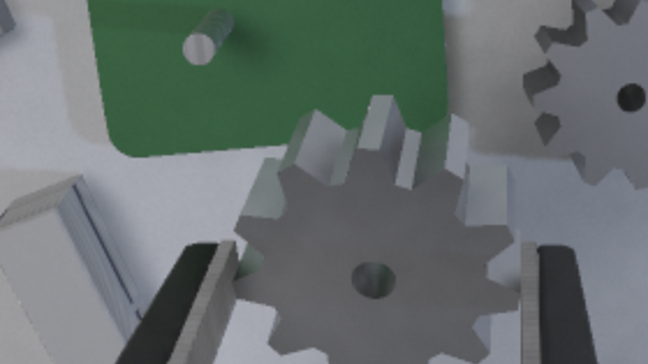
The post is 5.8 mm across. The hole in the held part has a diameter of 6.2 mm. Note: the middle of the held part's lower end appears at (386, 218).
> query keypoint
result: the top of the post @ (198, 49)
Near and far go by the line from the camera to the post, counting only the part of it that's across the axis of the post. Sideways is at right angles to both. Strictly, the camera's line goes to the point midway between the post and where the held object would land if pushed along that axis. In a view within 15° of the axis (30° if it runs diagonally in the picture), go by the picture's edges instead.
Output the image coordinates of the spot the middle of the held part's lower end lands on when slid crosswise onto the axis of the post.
(153, 111)
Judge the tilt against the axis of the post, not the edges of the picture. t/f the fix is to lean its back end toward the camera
true
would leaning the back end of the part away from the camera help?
no
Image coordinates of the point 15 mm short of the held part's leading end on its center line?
(374, 276)
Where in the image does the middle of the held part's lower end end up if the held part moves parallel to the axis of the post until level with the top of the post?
(386, 137)
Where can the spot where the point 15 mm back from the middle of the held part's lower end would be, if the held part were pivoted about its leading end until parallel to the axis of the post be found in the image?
(386, 261)
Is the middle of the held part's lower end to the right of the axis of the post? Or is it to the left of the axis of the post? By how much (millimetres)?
right, 37.4 mm
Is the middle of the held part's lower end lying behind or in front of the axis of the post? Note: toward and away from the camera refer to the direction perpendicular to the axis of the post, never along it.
behind
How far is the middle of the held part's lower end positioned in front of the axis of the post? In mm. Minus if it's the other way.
-5.0
